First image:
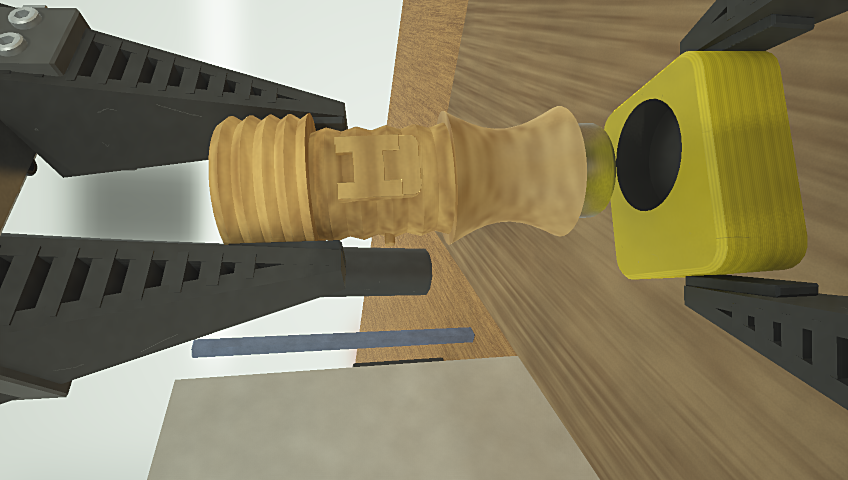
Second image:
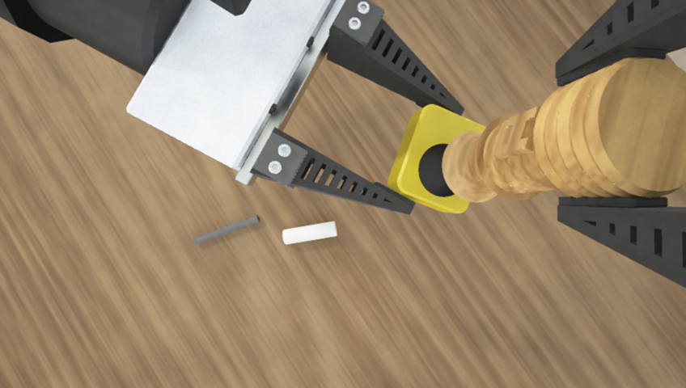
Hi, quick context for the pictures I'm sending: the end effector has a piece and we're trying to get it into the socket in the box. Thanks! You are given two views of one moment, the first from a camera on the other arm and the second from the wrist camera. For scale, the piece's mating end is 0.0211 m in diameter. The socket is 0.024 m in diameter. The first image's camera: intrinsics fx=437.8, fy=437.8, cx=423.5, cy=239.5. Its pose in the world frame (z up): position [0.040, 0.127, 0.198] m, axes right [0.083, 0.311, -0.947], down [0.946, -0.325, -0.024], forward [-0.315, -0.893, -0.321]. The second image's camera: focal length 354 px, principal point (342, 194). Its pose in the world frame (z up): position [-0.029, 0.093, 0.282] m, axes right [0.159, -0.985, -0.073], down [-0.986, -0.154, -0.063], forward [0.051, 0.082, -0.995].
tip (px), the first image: (591, 170)
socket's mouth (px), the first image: (644, 156)
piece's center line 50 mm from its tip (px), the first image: (369, 183)
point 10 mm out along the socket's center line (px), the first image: (601, 157)
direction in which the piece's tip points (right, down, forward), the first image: [0.99, -0.07, 0.11]
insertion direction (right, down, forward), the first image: [1.00, -0.03, 0.09]
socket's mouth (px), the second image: (443, 170)
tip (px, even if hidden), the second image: (465, 168)
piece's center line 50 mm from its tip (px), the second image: (554, 148)
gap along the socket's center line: 1.01 cm
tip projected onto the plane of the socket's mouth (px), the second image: (454, 170)
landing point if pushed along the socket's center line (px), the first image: (634, 169)
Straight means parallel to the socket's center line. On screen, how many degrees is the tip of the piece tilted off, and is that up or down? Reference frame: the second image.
3°, down
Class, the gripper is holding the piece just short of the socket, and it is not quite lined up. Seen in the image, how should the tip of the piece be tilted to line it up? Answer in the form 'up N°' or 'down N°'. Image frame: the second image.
up 3°
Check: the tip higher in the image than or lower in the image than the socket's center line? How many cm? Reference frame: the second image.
lower, 0.07 cm
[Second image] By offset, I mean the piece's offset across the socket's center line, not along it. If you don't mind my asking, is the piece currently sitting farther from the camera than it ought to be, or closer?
farther
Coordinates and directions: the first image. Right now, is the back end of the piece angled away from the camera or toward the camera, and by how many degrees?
Toward the camera, 2 degrees
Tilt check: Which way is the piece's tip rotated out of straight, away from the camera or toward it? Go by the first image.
The tip is rotated 2° away from the camera.
